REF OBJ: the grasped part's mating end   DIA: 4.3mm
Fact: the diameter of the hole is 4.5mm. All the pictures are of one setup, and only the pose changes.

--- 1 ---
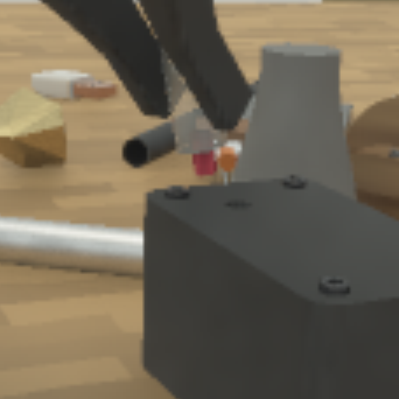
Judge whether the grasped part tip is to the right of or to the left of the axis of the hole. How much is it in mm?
Left, 5.9 mm
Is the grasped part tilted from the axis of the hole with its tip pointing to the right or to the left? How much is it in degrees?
Right, 11.4°
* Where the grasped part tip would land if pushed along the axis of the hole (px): (206, 179)
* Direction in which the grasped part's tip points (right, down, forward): [0.15, 0.92, 0.37]
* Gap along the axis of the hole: 1.0 mm

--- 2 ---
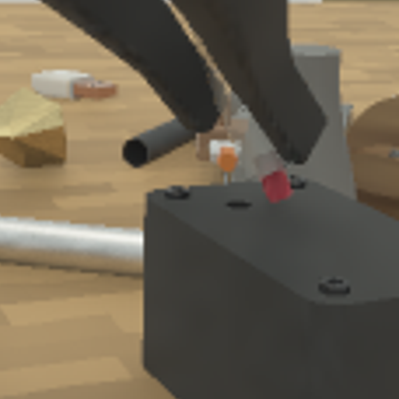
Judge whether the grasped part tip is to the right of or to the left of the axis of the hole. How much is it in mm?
Right, 7.3 mm
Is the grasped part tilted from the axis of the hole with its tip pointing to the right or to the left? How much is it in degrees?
Right, 23.2°
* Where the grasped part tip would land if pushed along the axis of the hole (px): (280, 216)
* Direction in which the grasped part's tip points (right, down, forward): [0.35, 0.91, 0.22]
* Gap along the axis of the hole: 3.1 mm

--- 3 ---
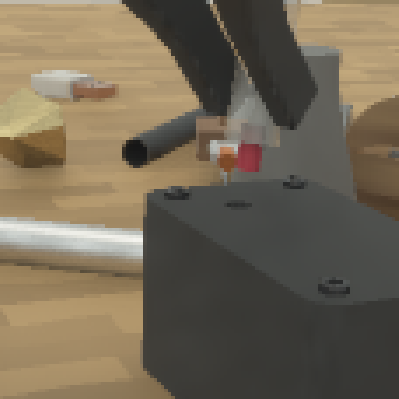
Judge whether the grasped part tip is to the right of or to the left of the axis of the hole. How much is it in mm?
Right, 1.3 mm
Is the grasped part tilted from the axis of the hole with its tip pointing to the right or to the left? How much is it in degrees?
Left, 6.0°
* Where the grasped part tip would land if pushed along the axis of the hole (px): (245, 202)
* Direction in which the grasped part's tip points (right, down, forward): [-0.15, 0.96, 0.24]
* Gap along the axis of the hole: 5.6 mm

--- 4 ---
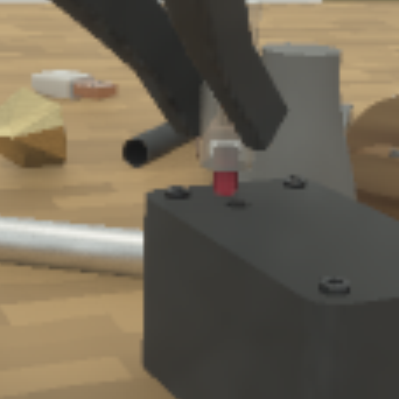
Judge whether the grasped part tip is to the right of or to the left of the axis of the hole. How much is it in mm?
Left, 2.4 mm
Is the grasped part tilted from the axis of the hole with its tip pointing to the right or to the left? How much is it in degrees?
0.0°
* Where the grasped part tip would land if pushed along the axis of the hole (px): (224, 199)
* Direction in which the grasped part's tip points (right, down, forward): [-0.05, 0.92, 0.39]
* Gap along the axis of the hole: 1.3 mm

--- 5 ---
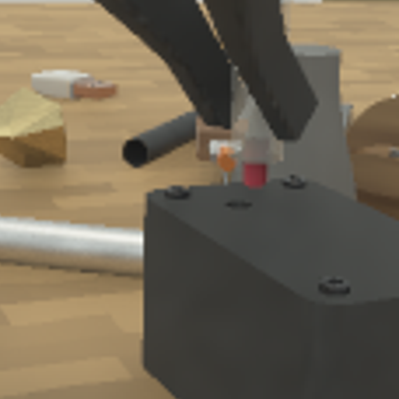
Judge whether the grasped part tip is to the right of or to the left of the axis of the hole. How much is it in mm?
Right, 2.7 mm
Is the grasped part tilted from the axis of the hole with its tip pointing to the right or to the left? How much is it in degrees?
0.0°
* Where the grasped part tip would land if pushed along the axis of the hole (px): (253, 198)
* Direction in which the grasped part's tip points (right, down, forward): [-0.05, 0.92, 0.39]
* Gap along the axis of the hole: 2.5 mm

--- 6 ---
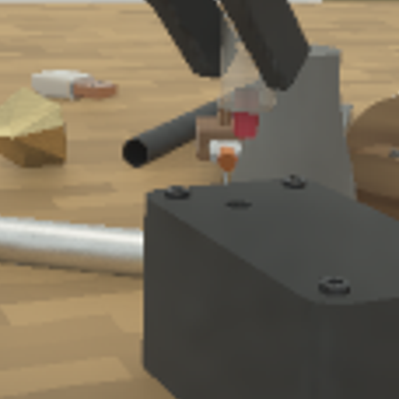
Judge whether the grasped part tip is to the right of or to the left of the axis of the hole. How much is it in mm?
Right, 0.6 mm
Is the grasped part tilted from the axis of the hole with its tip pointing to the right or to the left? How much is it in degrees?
0.0°
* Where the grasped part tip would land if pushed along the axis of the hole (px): (241, 203)
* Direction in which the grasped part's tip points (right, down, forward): [-0.05, 0.92, 0.39]
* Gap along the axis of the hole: 11.7 mm

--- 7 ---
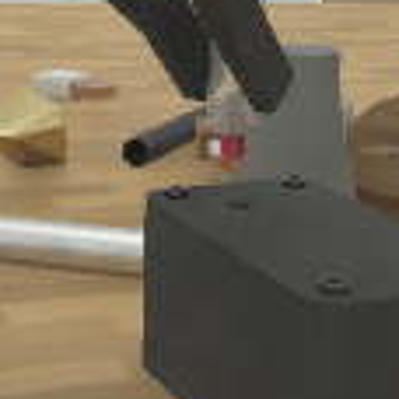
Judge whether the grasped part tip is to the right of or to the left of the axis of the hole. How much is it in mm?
Left, 1.4 mm
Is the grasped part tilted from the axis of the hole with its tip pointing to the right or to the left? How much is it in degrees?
0.0°
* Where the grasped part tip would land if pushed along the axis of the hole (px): (230, 191)
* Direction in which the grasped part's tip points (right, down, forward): [-0.05, 0.92, 0.39]
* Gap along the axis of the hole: 6.3 mm

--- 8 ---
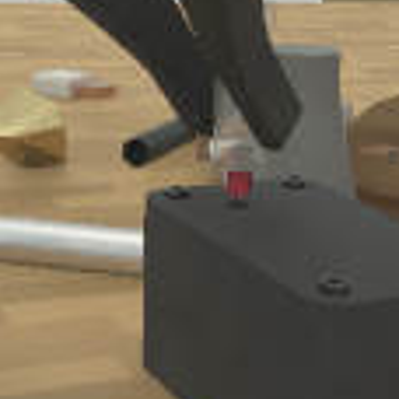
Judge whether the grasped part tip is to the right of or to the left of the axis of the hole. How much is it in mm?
0.0 mm
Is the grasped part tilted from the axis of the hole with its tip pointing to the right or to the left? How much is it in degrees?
0.0°
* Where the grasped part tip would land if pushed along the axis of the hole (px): (238, 204)
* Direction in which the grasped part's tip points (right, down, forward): [-0.05, 0.92, 0.39]
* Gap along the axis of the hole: 2.1 mm
